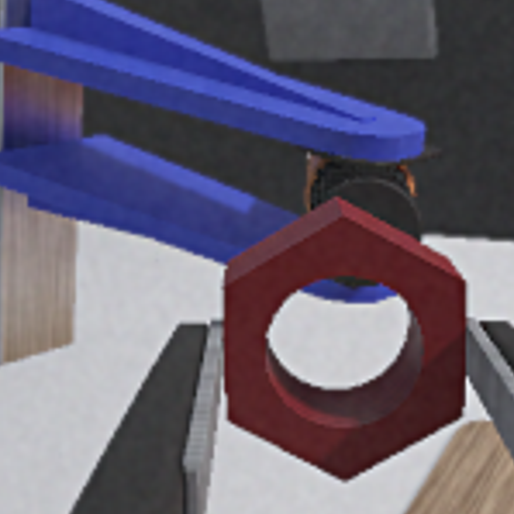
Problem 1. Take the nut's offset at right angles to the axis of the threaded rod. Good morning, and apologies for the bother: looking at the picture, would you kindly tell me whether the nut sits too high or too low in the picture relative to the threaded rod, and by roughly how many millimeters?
Too low, by 5 mm
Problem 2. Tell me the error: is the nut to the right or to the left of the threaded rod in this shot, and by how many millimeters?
To the left, 4 millimeters
